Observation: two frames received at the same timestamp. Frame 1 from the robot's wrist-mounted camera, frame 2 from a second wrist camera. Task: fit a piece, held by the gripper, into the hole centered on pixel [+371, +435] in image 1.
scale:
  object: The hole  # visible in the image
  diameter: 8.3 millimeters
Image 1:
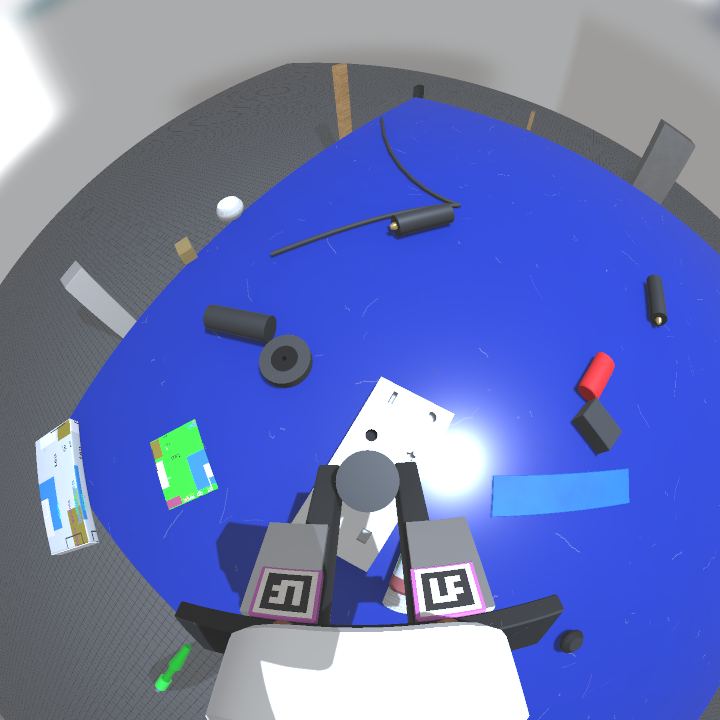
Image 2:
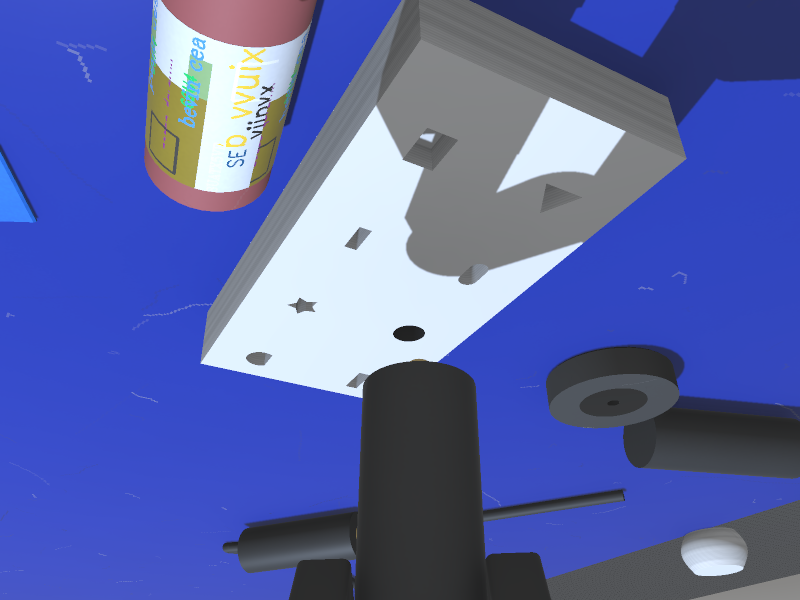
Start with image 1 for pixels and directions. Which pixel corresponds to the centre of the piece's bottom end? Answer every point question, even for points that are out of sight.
x=367, y=482
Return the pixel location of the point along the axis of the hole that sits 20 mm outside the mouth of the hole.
x=370, y=428
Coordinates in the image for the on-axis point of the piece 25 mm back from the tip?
x=367, y=482
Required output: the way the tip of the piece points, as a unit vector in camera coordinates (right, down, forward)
[0.02, 0.39, 0.92]
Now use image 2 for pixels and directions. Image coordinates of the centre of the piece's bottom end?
x=419, y=364
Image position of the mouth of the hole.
x=409, y=333
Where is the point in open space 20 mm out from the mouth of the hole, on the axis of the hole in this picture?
x=411, y=404
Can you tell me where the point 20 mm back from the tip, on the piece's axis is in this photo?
x=419, y=456
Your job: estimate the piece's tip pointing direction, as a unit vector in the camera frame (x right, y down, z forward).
[0.01, -0.82, 0.57]
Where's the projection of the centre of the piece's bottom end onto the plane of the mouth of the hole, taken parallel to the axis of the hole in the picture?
x=415, y=258
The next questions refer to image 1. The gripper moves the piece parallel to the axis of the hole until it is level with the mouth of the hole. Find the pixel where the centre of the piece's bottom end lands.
x=368, y=484
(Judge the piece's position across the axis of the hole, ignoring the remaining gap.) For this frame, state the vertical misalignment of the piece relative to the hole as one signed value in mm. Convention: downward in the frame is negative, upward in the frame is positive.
-33 mm
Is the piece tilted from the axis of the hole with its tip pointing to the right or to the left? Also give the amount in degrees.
1.5° left
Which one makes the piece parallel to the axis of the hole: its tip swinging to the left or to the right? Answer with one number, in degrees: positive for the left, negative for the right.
-1.5
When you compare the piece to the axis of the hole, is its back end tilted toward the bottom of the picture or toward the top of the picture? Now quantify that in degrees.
2.1° down
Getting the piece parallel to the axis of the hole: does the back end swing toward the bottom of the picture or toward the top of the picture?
Up
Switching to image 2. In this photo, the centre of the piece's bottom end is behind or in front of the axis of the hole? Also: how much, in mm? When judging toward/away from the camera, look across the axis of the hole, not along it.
33 mm in front
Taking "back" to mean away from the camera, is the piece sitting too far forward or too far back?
too far forward
